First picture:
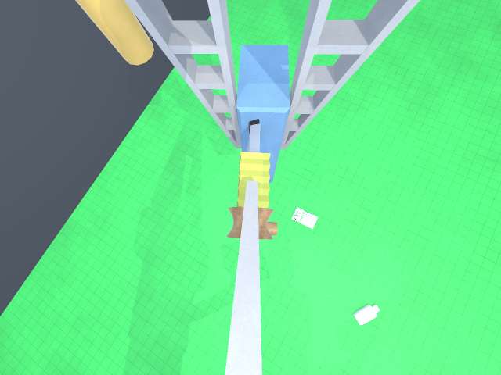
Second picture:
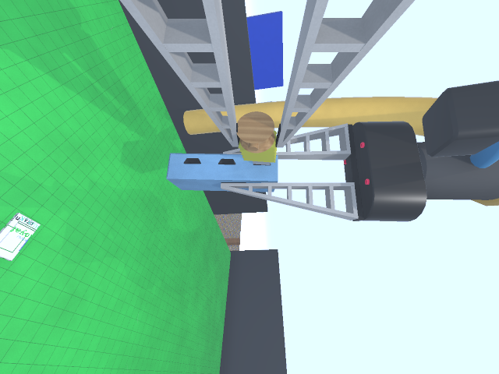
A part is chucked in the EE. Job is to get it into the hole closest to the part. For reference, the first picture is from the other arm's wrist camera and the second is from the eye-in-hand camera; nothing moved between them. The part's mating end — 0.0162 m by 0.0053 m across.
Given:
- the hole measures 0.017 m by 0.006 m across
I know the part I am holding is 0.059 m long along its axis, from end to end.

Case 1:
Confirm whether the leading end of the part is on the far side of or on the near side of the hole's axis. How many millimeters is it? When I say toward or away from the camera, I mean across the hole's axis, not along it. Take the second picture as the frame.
0 mm

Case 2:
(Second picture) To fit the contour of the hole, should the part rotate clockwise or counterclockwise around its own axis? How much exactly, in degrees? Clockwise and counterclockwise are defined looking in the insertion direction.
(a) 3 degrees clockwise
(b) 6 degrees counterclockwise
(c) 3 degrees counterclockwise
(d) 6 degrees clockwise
b

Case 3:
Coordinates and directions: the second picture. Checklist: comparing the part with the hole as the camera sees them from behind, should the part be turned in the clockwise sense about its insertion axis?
No

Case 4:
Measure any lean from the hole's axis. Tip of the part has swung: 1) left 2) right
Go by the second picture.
2
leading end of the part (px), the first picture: (254, 130)
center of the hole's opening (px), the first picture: (253, 128)
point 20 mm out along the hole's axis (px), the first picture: (252, 160)
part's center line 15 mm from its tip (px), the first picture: (253, 155)
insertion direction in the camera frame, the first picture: [0.04, -0.95, 0.31]
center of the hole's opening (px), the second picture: (262, 162)
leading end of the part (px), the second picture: (261, 162)
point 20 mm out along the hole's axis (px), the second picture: (263, 153)
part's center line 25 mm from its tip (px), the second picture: (259, 150)
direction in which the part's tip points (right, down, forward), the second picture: [0.15, 0.27, 0.95]
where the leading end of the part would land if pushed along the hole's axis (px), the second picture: (261, 162)
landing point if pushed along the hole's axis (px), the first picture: (254, 128)
